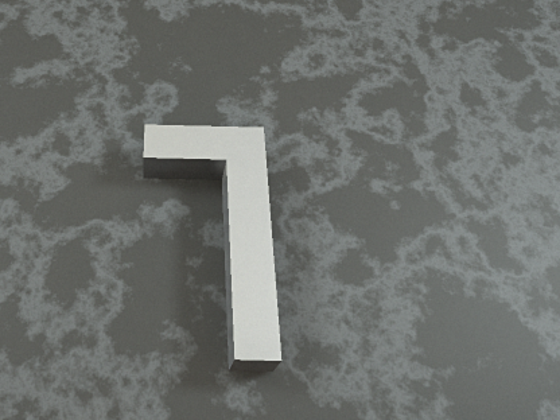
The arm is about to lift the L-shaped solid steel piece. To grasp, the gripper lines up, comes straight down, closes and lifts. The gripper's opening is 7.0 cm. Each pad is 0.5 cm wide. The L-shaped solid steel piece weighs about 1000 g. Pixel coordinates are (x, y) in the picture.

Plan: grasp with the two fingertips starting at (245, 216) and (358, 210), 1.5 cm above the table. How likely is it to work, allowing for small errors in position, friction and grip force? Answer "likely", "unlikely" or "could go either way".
unlikely
